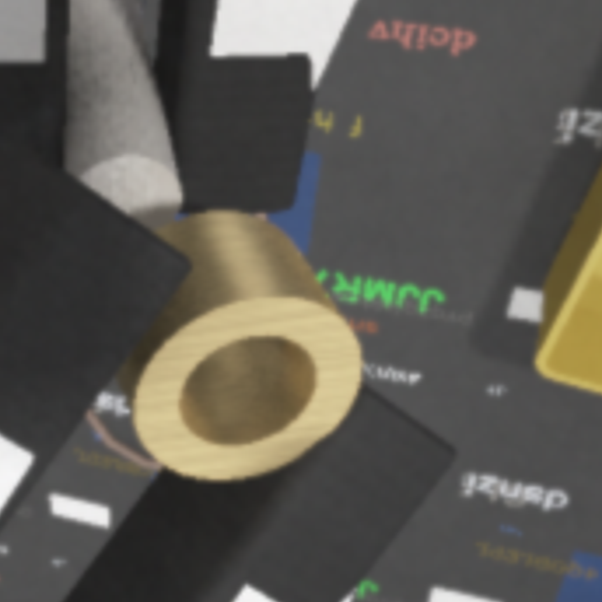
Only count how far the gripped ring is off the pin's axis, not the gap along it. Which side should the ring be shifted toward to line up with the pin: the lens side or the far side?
the lens side
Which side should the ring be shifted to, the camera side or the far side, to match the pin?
The camera side, 3.3 mm.
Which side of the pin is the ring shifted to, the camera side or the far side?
The far side, 3.3 mm.
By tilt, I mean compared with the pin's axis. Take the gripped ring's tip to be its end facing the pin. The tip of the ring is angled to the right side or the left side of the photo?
It is angled to the left side.
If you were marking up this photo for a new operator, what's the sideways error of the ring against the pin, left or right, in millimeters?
Right, 4.1 mm
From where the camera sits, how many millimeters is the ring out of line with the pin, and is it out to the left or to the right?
4.1 mm, to the right
